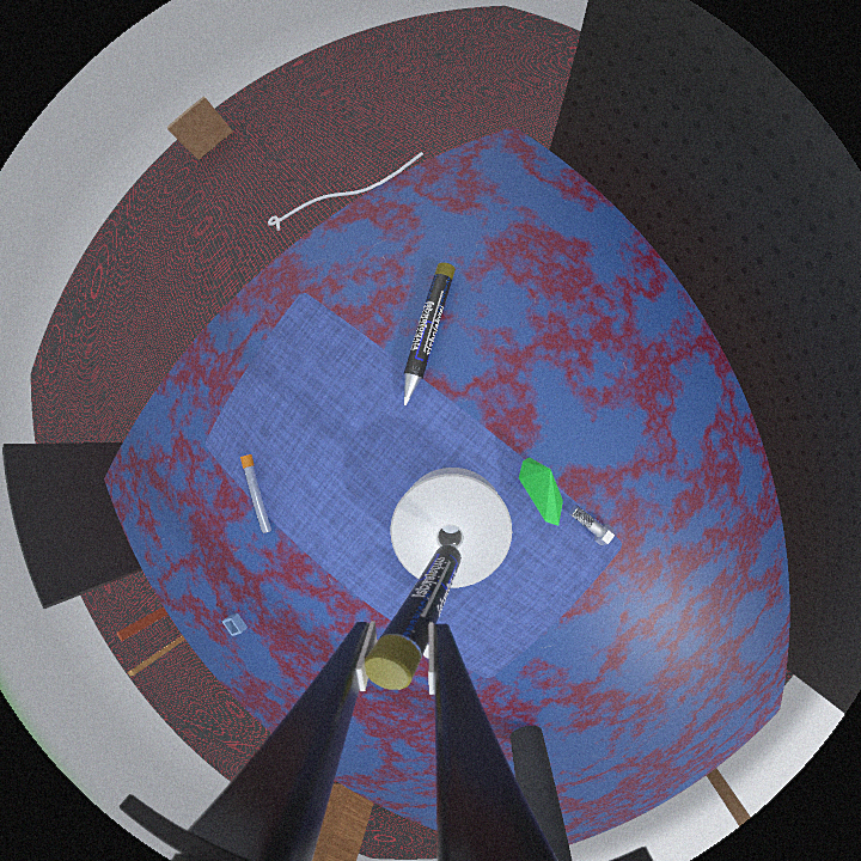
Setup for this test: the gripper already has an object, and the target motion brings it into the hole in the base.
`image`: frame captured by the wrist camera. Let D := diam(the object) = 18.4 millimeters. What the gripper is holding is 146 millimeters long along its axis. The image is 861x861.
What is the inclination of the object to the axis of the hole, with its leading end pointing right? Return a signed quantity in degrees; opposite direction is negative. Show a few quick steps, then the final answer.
Leading end at (454, 543)
50 mm back along its center line: (441, 570)
If it were straight, that would be at (453, 571)
The difference has a component of 12.1 px left
At about 1.64 px/mm, that's 12.1 / 1.64 = 7.4 mm
Its rear end leans asin(7.4 / 50) = 9° that way, so its leading end points right
Answer: 9
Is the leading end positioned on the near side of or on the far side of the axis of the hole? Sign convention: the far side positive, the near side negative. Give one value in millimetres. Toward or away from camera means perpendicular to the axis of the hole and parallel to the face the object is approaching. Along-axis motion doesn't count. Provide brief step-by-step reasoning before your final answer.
Leading end at (454, 543), hole at (449, 537)
Gap along the axis ≈ 11.3 mm
Pushed straight in, it lands at (454, 539)
Its miss has a component of 1.2 px to the far side
Scale that way ≈ 1.17 px/mm
Offset = 1.2 / 1.17 = 1.0 mm
Answer: 1.0
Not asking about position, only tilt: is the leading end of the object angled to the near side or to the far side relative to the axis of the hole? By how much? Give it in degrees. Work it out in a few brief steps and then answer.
Leading end at (454, 543)
50 mm back along its center line: (441, 570)
If it were straight, that would be at (453, 571)
The difference has a component of 0.9 px to the far side
At about 1.43 px/mm, that's 0.9 / 1.43 = 0.6 mm
Its rear end leans asin(0.6 / 50) = 1° that way, so its leading end points to the near side
Answer: Near side, 1°
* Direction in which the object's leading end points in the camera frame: [0.23, 0.01, 0.97]
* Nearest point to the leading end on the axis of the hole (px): (449, 542)
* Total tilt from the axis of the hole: 9°
